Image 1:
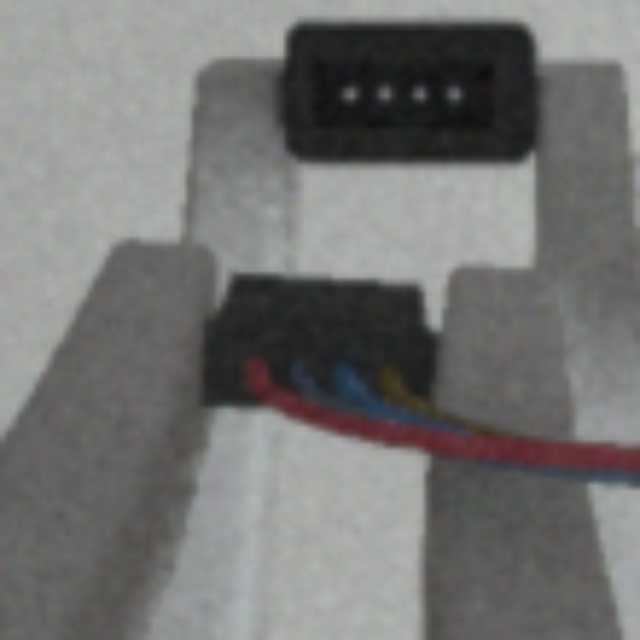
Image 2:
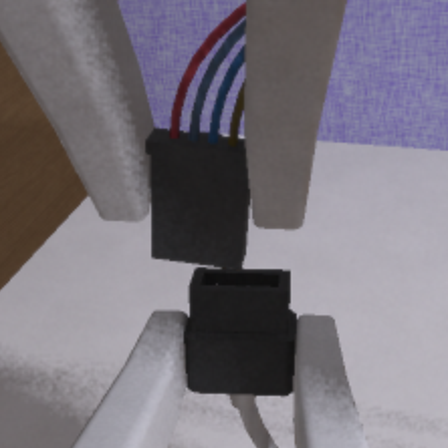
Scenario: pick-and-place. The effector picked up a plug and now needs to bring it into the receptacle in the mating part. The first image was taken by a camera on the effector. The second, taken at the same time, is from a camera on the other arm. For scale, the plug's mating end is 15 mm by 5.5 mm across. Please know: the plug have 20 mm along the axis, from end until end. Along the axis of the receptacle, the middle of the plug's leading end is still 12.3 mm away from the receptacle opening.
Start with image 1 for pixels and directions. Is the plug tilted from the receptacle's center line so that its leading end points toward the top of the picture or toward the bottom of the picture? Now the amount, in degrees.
Up, 5°
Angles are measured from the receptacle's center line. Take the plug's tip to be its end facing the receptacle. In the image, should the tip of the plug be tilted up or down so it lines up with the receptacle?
down
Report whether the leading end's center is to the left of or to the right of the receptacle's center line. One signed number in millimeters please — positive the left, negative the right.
5.3
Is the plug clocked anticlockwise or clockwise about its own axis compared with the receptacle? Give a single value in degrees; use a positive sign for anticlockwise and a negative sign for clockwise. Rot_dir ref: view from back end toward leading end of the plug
-3
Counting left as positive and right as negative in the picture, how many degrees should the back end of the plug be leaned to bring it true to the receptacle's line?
5°
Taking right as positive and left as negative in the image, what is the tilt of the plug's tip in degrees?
-5°
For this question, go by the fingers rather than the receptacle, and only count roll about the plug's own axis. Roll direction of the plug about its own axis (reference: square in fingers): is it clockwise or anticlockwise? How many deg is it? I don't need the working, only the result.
0°
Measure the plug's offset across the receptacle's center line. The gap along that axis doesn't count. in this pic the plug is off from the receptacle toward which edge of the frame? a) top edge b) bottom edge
b
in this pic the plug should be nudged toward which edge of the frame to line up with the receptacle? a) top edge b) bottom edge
a
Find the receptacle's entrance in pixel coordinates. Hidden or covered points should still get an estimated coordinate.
[401, 95]
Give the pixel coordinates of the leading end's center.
[324, 310]
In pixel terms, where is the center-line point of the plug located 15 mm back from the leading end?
[321, 354]
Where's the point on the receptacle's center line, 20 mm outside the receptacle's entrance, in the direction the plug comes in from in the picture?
[384, 99]
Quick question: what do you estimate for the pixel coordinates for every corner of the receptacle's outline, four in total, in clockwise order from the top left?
[311, 60], [493, 61], [492, 130], [311, 128]
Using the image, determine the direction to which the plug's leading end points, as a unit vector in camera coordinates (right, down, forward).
[-0.02, -0.20, 0.98]
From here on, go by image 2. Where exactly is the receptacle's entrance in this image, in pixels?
[240, 279]
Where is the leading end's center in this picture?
[199, 257]
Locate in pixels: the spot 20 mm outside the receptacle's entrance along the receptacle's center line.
[238, 181]
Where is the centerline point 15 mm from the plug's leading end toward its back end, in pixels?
[202, 173]
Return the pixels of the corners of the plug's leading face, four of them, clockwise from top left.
[159, 243], [245, 255], [241, 271], [151, 259]
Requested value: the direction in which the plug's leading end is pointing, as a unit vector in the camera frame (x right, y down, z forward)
[-0.08, 0.81, 0.58]
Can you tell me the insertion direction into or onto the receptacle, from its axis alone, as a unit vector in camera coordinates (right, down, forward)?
[0.00, 0.86, 0.51]
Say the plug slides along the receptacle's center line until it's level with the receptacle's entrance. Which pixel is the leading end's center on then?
[202, 320]
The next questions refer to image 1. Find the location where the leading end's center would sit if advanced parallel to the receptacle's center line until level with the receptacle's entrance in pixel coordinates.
[339, 293]
